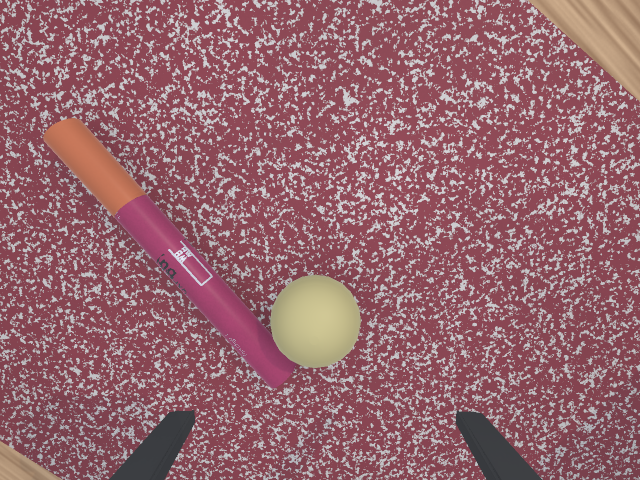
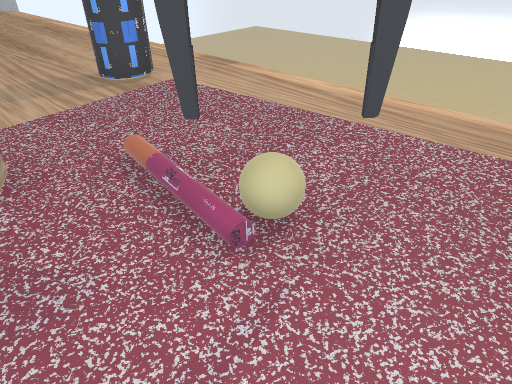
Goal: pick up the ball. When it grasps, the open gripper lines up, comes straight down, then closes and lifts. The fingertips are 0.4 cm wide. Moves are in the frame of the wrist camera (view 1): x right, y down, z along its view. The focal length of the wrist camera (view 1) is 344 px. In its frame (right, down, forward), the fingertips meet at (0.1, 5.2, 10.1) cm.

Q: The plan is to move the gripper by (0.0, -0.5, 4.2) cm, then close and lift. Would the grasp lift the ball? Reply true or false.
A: false

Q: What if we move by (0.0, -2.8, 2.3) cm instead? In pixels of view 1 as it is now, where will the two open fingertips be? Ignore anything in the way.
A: (218, 304) and (430, 304)

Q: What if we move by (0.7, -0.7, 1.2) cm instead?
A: (229, 375) and (462, 376)
